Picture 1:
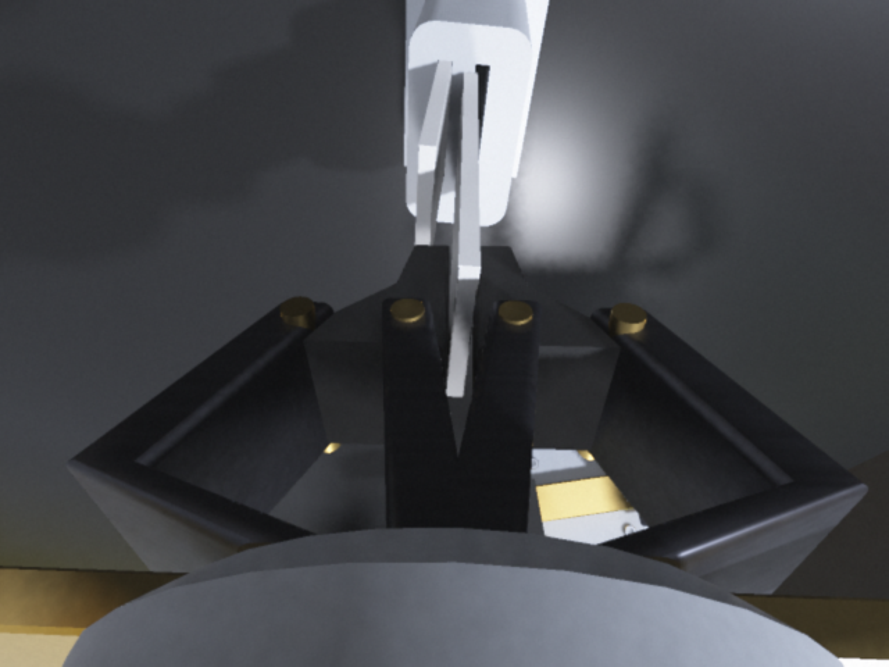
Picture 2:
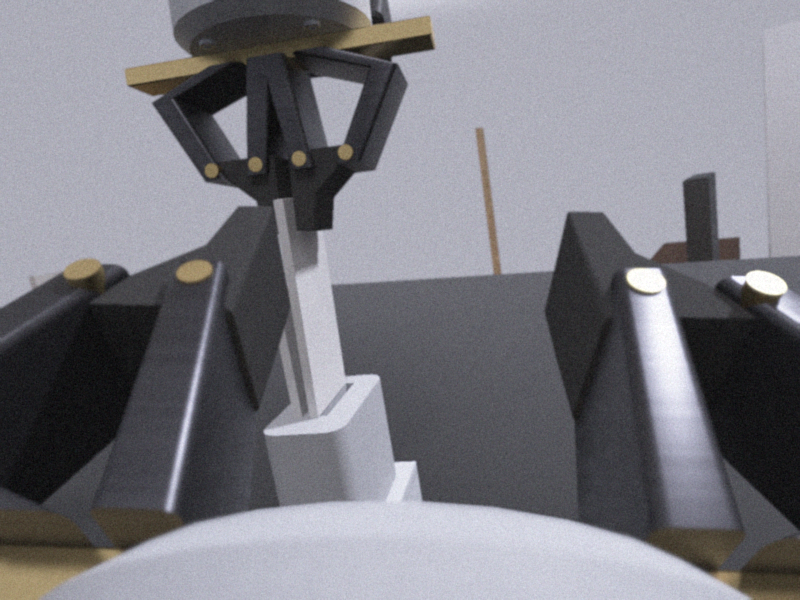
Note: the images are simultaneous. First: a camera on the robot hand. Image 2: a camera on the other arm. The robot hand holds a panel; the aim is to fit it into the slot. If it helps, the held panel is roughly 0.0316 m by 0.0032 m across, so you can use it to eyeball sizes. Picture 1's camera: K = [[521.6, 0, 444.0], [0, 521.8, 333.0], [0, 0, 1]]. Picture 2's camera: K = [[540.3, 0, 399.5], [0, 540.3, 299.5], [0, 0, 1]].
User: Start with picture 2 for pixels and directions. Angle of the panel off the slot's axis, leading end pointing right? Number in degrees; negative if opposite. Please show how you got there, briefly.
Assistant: Leading end at (329, 399)
50 mm back along its center line: (308, 267)
If it were straight, that would be at (303, 267)
The difference has a component of 4.2 px right
At about 2.86 px/mm, that's 4.2 / 2.86 = 1.5 mm
Its tail end leans asin(1.5 / 50) = 2° that way, so its leading end points left
Final answer: -2

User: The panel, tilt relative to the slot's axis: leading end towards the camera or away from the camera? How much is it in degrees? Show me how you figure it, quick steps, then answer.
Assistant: If it were straight, the panel would be seen about 71° from end-on
It's seen about 69° from end-on
Its tail end leans 71 - 69 = 2° towards the camera, so its leading end points away from the camera
Final answer: Away, 2°

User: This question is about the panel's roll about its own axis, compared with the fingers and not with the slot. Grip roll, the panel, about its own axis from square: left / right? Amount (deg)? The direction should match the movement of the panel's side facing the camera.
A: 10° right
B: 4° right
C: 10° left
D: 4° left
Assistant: D

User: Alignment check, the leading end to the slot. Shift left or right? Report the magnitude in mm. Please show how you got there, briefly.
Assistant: Leading end at (329, 399), slot at (337, 398)
Gap along the axis ≈ 0.4 mm
Pushed straight in, it lands at (329, 400)
Its miss has a component of 8.2 px left
Scale that way ≈ 2.72 px/mm
Offset = 8.2 / 2.72 = 3.0 mm
Final answer: Right, 3.0 mm

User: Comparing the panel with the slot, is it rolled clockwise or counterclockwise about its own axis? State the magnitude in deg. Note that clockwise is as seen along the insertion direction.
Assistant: Counterclockwise, 1°
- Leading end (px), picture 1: (465, 135)
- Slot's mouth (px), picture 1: (475, 129)
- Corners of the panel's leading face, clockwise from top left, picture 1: (464, 72), (477, 73), (466, 188), (454, 187)
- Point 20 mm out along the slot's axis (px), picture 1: (472, 166)
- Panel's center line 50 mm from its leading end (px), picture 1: (462, 251)
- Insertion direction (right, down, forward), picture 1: [0.07, -0.71, 0.70]
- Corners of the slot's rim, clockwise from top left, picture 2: (346, 383), (354, 382), (327, 415), (317, 416)
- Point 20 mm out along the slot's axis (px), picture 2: (327, 347)
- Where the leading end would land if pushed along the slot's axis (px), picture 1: (465, 134)
